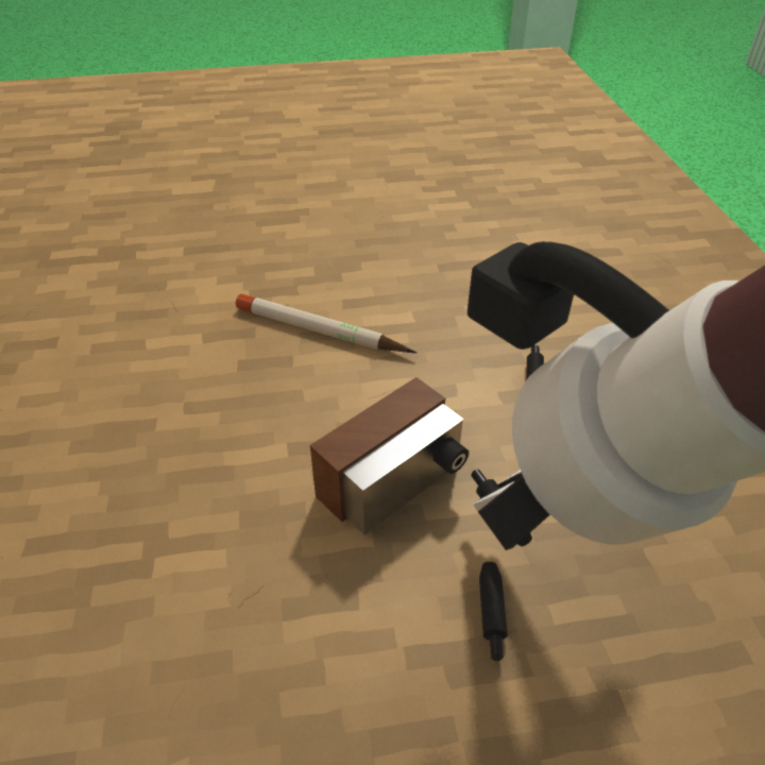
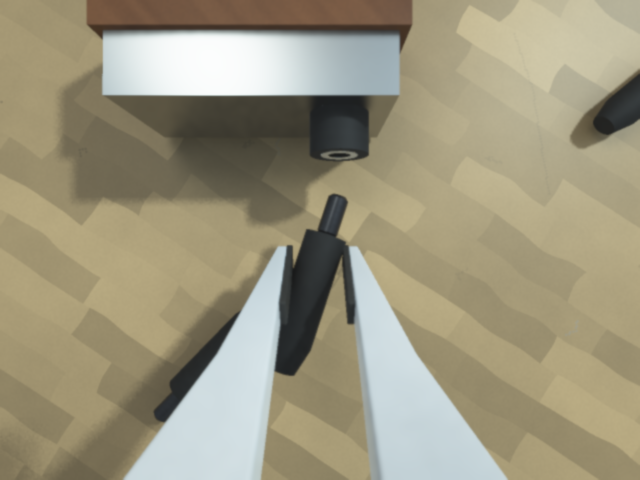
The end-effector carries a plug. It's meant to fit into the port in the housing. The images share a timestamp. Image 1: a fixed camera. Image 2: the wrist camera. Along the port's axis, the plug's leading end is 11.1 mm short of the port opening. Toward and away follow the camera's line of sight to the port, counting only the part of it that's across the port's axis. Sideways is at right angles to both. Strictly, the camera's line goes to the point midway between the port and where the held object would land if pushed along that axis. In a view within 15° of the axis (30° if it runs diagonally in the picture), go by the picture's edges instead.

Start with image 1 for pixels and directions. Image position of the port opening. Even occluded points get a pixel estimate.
(458, 461)

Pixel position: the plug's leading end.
(474, 472)

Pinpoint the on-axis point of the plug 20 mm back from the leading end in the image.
(495, 499)

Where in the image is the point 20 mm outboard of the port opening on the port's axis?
(487, 484)

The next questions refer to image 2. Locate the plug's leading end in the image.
(339, 196)

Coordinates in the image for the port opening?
(339, 155)

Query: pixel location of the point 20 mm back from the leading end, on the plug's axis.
(315, 268)

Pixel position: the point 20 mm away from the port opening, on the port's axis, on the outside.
(339, 230)

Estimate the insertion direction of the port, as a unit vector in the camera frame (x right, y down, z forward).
[0.00, -1.00, 0.01]

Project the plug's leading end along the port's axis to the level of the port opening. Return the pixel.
(339, 153)

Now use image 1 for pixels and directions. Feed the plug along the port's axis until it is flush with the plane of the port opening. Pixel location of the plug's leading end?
(458, 459)

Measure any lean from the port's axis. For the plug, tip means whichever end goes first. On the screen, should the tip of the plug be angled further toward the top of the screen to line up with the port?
No

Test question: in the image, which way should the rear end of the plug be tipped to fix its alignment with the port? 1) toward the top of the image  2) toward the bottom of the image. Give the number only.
1

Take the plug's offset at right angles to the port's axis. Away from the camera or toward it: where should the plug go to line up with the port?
Away from it

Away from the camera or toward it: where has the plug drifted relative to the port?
Toward it

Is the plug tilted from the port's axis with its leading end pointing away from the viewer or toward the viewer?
Away

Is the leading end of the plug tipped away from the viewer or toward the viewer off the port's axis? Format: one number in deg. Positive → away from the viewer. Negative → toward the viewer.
14
